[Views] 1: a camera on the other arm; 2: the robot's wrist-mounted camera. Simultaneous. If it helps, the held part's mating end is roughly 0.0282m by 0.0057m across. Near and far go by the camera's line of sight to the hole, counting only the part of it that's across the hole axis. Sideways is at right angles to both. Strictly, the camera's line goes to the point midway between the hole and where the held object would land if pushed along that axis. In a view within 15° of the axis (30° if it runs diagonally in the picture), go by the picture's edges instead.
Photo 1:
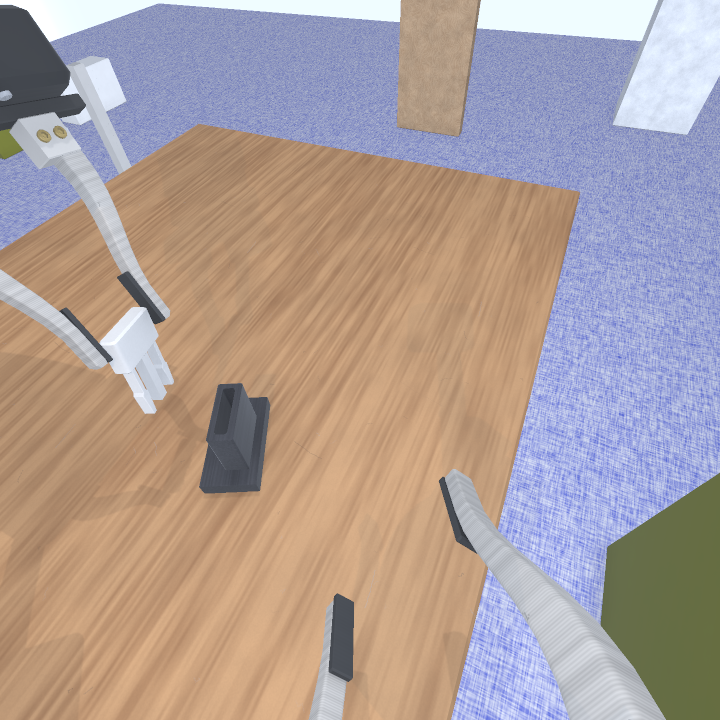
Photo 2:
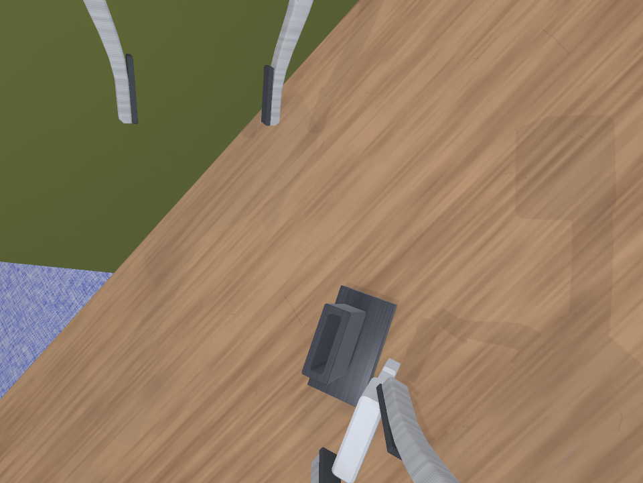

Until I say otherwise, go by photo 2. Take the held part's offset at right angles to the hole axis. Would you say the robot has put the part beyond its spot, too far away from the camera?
No
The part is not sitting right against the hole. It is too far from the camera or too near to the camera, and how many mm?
Too near to the camera, by 18.6 mm.
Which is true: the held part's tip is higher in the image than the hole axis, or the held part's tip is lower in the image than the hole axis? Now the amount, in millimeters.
28.9 mm lower
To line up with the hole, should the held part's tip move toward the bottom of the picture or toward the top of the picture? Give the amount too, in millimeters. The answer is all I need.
28.9 mm up
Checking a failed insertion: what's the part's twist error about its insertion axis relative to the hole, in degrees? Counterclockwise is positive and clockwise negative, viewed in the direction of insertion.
-5°
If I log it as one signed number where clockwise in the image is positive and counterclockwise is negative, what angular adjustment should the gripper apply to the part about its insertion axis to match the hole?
-5°
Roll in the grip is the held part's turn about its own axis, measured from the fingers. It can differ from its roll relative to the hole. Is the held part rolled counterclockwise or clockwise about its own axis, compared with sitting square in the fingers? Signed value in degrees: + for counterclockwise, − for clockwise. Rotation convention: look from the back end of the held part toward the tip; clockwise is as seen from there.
18
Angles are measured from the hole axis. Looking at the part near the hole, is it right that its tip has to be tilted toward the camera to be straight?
No
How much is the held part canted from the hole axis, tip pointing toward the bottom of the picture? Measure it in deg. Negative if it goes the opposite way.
-10
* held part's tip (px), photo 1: (160, 396)
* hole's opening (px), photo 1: (224, 410)
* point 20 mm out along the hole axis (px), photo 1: (213, 389)
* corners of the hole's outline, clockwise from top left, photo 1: (223, 388), (235, 387), (226, 434), (213, 434)
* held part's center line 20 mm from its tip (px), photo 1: (145, 368)
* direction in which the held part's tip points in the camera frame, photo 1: [0.07, 0.78, 0.62]
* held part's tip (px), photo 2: (384, 385)
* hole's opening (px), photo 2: (325, 343)
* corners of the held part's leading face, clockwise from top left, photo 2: (388, 357), (400, 363), (380, 413), (369, 406)
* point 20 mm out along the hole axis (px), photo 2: (312, 347)
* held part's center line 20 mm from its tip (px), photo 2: (374, 405)
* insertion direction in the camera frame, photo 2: [0.31, 0.16, 0.94]
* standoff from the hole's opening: 8.0 mm
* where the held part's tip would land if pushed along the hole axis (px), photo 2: (387, 382)
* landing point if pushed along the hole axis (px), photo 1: (165, 404)
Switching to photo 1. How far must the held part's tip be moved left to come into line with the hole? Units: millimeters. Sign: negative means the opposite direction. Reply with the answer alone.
-24.1
